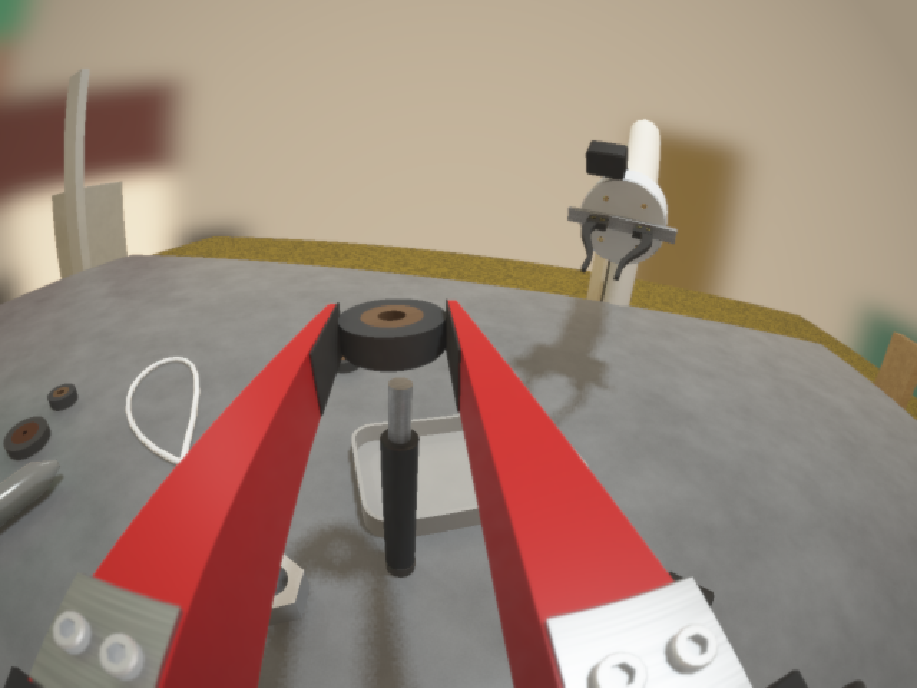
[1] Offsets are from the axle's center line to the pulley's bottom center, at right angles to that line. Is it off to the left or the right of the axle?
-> left
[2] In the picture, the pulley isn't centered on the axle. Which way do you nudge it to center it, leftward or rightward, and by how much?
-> Rightward, 3 mm
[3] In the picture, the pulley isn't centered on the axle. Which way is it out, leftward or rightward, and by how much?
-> Leftward, 3 mm
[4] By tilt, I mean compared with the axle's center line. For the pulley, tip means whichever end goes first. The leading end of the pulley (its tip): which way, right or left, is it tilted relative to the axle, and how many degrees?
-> Right, 4°
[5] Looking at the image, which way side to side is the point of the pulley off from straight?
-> Right
